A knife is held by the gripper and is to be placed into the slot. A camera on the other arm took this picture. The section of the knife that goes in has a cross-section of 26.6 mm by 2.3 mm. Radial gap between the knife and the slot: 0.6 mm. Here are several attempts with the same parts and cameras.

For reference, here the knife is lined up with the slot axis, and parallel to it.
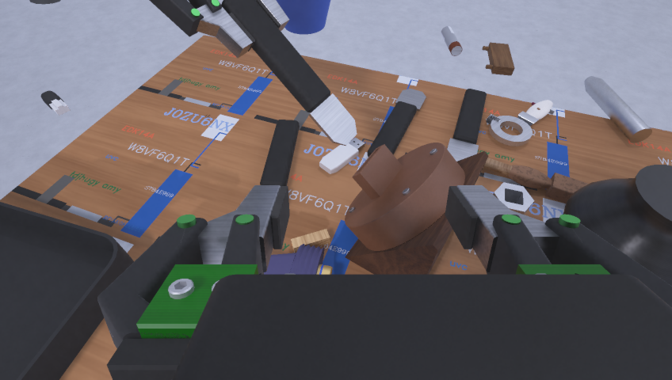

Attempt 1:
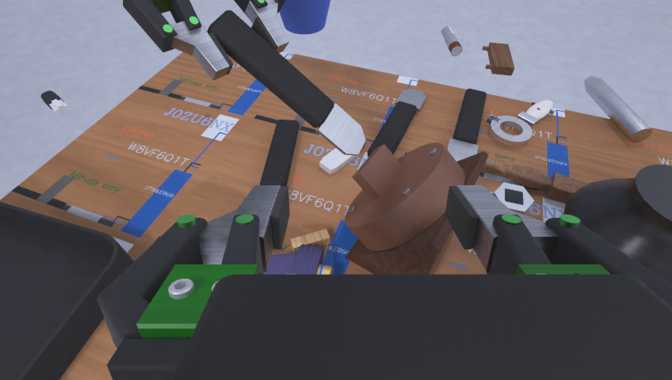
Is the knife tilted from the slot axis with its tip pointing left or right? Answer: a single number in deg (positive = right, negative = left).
8.4
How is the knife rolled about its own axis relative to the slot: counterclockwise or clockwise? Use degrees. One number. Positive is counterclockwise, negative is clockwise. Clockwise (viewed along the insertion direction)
1.4
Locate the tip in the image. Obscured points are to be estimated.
(361, 147)
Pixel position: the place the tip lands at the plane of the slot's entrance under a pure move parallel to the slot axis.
(371, 159)

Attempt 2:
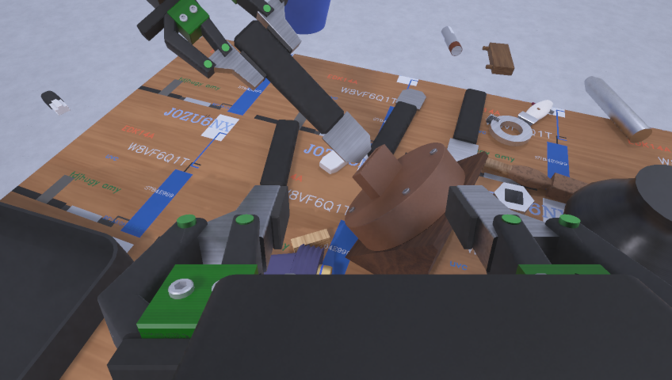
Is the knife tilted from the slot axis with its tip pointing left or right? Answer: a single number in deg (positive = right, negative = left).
3.6
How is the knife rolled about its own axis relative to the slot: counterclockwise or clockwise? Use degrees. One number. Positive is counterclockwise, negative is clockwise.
-22.2
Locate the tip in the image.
(364, 156)
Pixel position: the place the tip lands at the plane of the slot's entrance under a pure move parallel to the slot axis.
(366, 158)

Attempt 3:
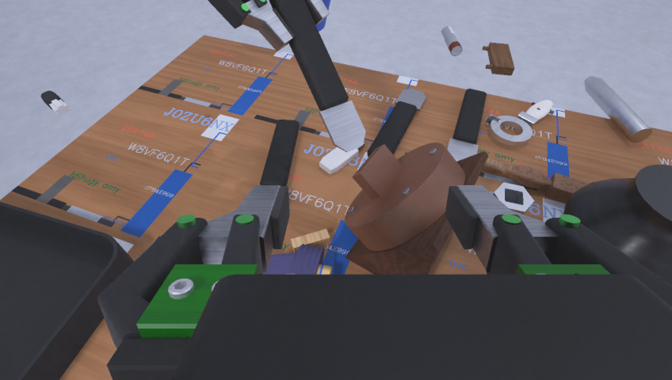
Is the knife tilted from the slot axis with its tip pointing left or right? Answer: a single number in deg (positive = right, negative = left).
-15.5
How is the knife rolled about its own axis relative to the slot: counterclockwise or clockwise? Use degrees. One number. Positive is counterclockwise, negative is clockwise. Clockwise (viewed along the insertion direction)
-9.7
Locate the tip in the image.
(354, 148)
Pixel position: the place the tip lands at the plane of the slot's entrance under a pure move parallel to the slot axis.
(366, 162)

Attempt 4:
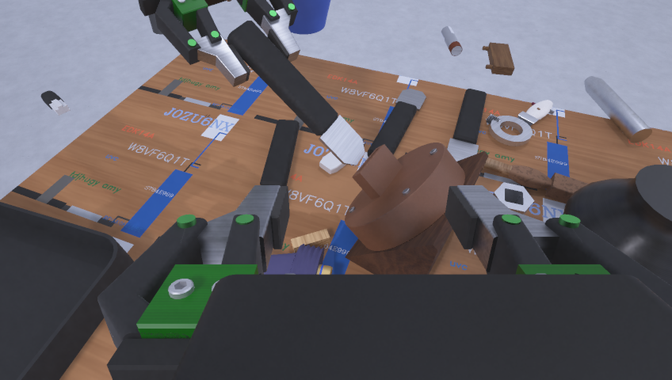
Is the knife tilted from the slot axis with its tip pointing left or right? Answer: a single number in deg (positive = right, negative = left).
2.9
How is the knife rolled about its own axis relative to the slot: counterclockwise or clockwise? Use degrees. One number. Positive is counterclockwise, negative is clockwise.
-0.2
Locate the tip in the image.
(360, 159)
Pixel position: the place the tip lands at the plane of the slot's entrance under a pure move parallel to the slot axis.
(363, 162)

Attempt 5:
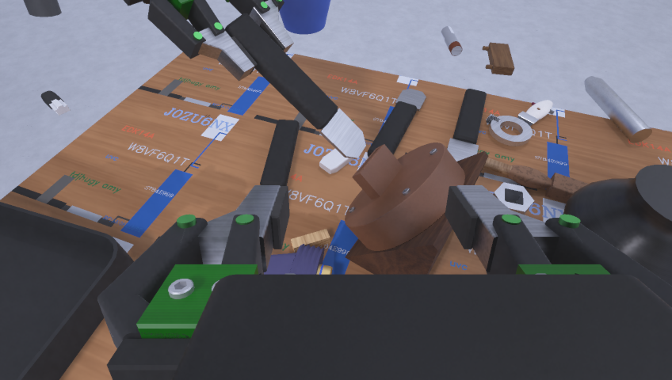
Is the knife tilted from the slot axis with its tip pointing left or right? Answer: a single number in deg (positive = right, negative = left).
4.5
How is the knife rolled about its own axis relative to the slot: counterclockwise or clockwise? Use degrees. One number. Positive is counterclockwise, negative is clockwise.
2.2
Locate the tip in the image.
(361, 152)
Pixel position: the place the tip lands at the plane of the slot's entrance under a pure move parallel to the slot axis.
(367, 159)

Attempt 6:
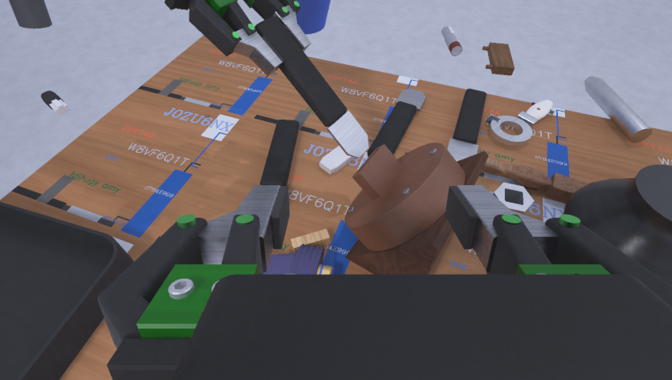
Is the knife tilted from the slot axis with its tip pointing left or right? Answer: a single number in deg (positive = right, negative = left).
-2.4
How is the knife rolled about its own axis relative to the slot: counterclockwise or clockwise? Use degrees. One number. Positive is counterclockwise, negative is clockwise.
0.0
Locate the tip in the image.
(363, 153)
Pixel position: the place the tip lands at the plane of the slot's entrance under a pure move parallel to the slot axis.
(365, 154)
